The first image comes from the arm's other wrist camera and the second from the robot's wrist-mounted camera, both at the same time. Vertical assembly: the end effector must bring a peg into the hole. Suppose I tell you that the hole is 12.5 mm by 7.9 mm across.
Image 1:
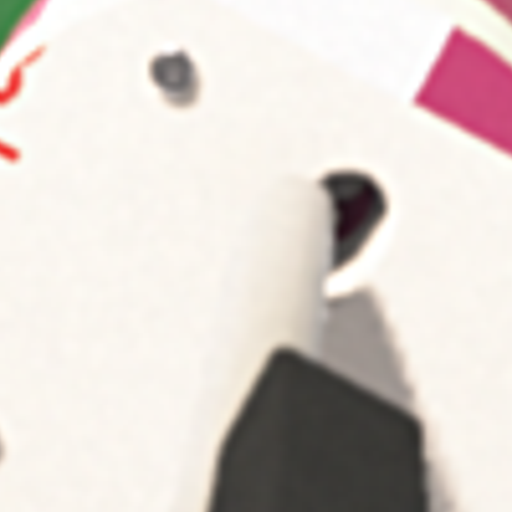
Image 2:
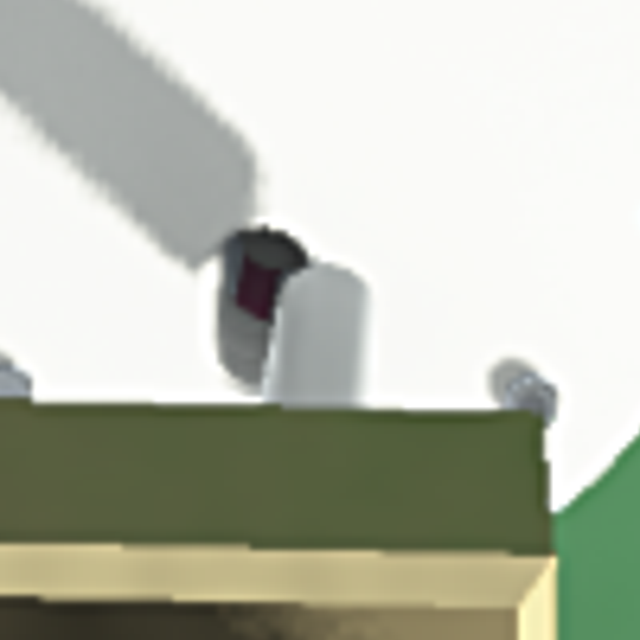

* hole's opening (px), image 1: (335, 236)
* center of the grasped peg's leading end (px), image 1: (280, 236)
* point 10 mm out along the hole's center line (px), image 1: (331, 277)
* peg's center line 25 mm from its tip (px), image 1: (261, 352)
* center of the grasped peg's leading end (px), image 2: (326, 342)
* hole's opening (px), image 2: (261, 308)
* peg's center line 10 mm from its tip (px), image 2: (319, 395)
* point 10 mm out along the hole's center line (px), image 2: (251, 357)
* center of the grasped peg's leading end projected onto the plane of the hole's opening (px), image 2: (330, 309)
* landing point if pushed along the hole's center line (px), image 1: (285, 209)
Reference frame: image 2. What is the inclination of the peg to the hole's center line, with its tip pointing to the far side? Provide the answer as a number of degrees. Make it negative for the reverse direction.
0
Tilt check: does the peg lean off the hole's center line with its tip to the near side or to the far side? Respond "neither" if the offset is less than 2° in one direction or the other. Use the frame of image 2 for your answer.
neither
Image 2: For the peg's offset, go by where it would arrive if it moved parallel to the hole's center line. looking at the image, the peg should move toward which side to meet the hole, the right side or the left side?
the left side
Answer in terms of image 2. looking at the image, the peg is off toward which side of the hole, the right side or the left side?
the right side
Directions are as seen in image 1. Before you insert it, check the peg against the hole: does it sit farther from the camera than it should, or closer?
Closer
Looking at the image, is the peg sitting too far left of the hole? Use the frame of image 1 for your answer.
Yes
